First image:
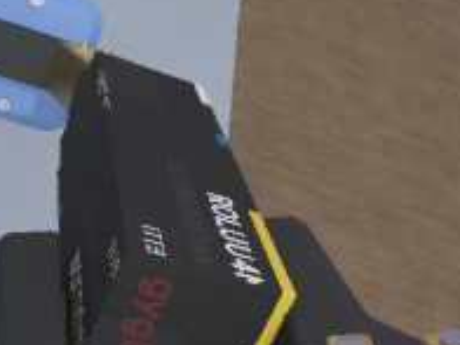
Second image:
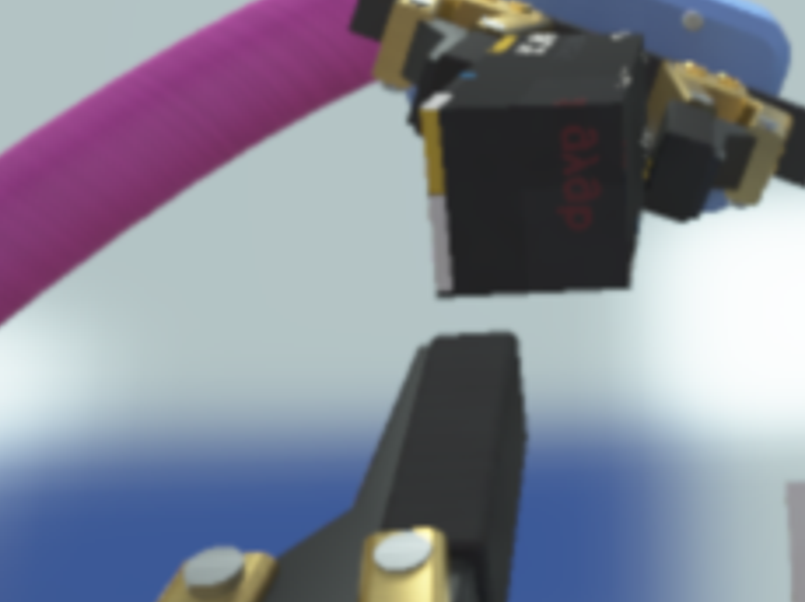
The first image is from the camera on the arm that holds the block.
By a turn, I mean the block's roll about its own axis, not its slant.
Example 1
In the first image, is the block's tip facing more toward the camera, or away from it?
Away
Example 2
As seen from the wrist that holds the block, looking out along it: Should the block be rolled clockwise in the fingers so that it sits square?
No
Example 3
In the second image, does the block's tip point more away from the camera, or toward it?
Toward
